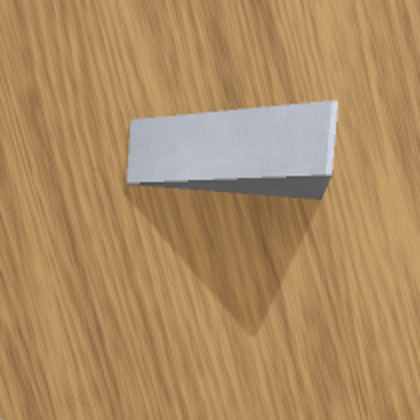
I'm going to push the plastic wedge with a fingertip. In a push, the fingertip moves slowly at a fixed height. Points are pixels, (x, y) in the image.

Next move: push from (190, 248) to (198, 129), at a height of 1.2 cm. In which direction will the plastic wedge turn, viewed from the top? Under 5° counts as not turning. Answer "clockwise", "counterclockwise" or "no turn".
clockwise
